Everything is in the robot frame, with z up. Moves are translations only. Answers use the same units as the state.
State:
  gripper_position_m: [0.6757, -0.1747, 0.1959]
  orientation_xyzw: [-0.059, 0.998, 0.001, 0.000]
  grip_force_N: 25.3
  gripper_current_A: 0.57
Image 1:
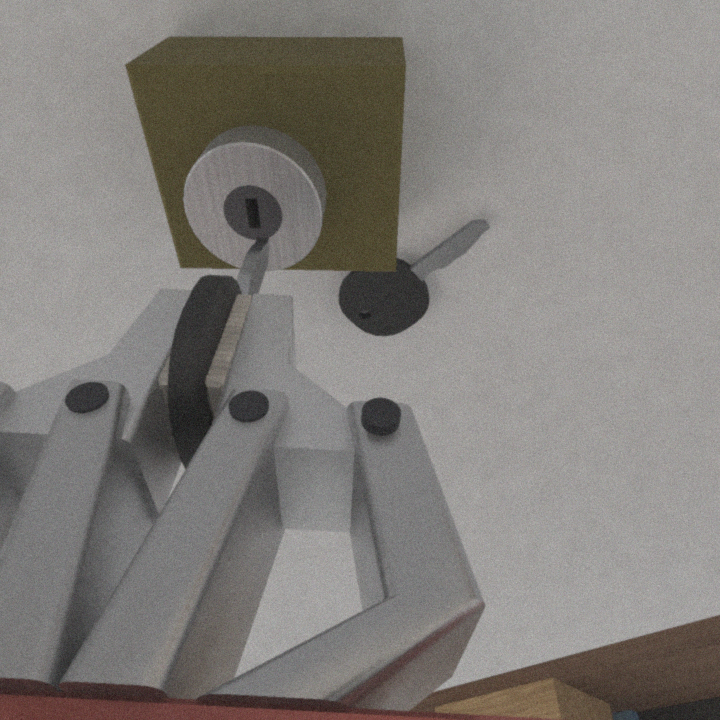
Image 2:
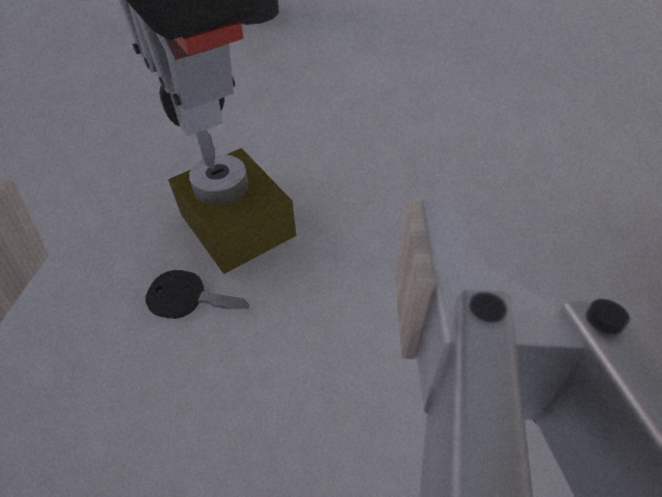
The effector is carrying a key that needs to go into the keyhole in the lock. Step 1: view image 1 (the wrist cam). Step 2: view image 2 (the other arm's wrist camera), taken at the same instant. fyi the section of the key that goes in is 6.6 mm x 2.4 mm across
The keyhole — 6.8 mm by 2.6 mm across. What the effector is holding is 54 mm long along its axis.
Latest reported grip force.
25.3 N
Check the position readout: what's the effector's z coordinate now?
0.1959
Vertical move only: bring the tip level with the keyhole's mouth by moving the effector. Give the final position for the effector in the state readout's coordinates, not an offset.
[0.6757, -0.1747, 0.1889]
